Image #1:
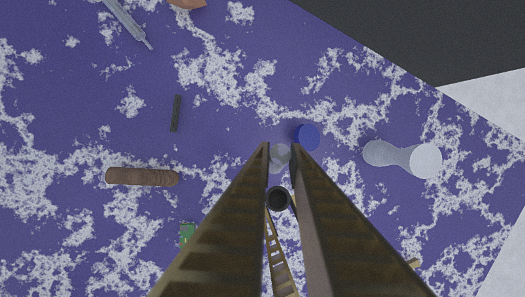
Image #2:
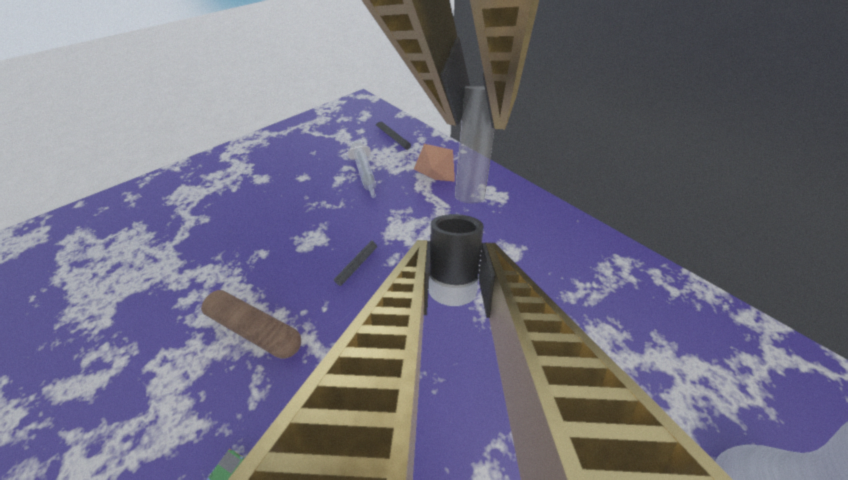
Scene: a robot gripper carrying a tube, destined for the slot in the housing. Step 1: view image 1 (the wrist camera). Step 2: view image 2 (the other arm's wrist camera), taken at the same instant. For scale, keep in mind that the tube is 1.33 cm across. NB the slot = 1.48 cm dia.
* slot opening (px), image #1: (278, 198)
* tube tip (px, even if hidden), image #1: (274, 166)
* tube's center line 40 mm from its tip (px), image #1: (279, 155)
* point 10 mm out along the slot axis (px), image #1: (278, 197)
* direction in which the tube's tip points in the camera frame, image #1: [-0.04, 0.25, 0.97]
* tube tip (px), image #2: (469, 198)
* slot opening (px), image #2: (457, 224)
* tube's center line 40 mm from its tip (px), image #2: (480, 101)
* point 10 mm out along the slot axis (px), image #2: (458, 199)
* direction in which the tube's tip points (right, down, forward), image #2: [-0.04, 0.87, 0.49]
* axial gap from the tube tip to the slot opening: 1.8 mm
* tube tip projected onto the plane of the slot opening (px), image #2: (469, 202)
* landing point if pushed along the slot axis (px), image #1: (273, 166)

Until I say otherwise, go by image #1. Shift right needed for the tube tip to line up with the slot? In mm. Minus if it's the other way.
2.8

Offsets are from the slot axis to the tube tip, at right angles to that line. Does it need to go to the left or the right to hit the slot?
right

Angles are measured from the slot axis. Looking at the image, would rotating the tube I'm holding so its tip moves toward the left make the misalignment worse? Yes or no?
Yes

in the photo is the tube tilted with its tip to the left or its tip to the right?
left

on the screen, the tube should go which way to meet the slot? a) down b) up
a

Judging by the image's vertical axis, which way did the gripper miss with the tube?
Up
